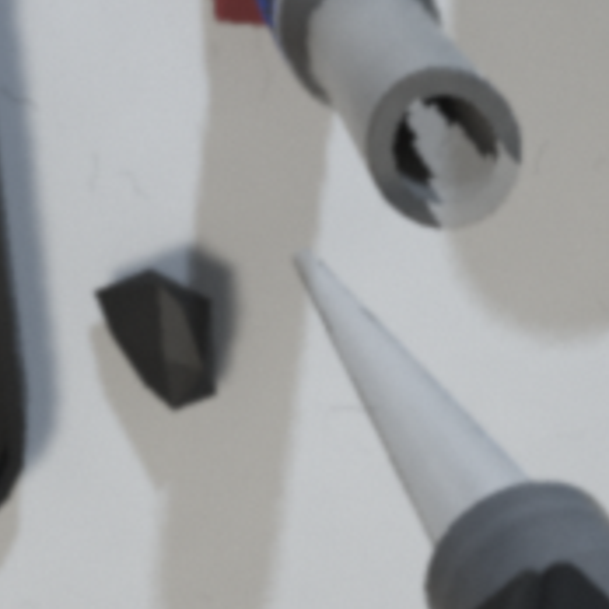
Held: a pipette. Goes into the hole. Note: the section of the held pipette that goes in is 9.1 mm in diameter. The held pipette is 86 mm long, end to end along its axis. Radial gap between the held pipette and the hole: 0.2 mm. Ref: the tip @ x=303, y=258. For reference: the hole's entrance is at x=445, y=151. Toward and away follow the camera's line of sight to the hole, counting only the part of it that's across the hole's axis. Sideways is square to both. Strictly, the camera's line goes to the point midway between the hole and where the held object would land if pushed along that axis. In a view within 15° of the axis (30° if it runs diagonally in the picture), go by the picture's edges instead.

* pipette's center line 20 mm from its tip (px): x=385, y=374
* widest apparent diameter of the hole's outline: 111 px
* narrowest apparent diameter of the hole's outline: 104 px
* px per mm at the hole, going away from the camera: 11.7
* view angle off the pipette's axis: 29 deg
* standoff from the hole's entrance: 11.6 mm
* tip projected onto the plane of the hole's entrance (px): x=290, y=218
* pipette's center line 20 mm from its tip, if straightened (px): x=332, y=341
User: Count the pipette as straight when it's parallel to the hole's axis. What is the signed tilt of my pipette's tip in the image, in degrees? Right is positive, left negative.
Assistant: -6°
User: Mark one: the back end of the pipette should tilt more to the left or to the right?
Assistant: left
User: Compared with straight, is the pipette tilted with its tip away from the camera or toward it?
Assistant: It's tilted with its tip toward the camera.
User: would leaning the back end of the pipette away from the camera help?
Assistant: no
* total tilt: 14 deg
